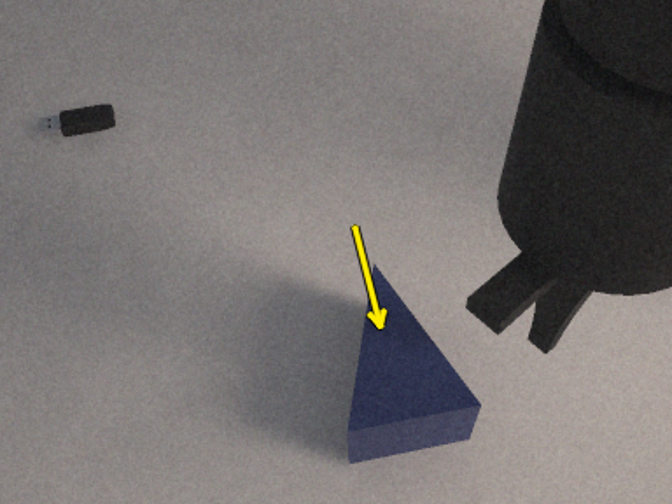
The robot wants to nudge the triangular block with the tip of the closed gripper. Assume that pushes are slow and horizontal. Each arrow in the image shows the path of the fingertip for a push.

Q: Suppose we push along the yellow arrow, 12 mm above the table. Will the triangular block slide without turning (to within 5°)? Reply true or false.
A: true
